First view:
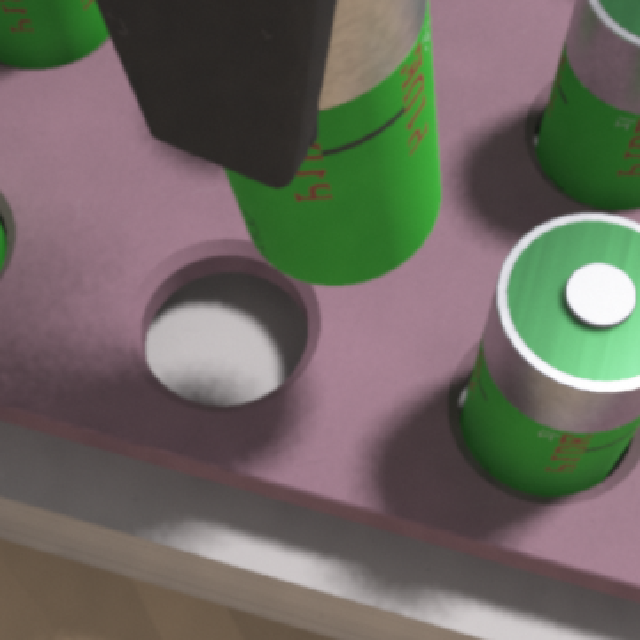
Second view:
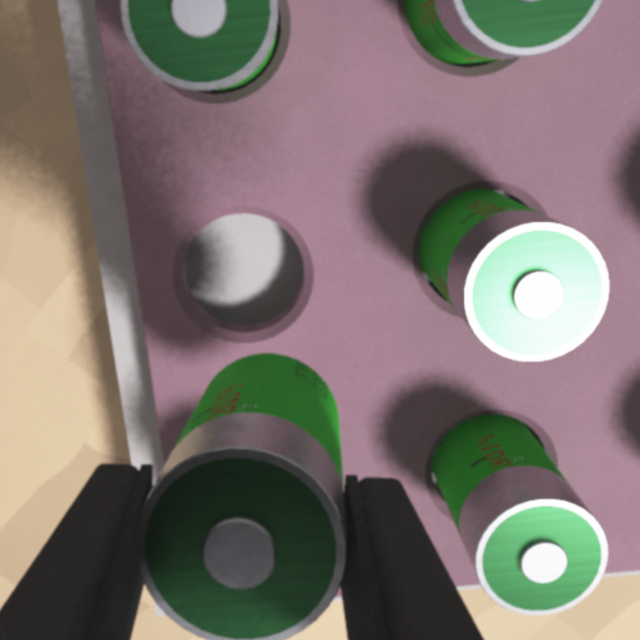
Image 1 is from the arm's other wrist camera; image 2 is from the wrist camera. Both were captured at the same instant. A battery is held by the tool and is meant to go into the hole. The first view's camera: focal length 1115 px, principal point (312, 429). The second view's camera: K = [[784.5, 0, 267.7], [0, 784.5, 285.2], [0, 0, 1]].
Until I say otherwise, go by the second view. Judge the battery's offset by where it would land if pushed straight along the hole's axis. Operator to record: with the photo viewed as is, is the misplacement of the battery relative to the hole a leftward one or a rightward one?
Rightward

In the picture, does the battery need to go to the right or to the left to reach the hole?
It needs to go to the left.

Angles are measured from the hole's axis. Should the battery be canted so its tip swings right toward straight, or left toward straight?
Left

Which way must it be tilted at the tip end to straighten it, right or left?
left

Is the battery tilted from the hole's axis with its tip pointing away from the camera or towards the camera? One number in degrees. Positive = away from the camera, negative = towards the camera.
+6

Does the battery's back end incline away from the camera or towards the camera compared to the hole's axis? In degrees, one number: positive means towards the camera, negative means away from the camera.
+6

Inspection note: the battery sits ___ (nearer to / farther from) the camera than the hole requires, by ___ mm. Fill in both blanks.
Farther from, 17.9 mm

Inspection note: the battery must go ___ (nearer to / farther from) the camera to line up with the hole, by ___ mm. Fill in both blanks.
Nearer to, 17.9 mm
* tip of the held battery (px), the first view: (341, 199)
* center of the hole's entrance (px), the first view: (223, 322)
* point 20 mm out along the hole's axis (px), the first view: (210, 260)
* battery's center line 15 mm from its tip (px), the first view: (326, 131)
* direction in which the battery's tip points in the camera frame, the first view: [0.14, 0.35, 0.93]
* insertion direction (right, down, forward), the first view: [0.02, 0.37, 0.93]
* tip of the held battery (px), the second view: (268, 421)
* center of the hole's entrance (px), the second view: (243, 276)
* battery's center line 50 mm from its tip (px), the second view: (239, 550)
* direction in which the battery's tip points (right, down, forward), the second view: [0.07, -0.14, 0.99]
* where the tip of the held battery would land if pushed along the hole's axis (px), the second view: (268, 353)
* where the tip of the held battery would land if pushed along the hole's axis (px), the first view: (340, 331)
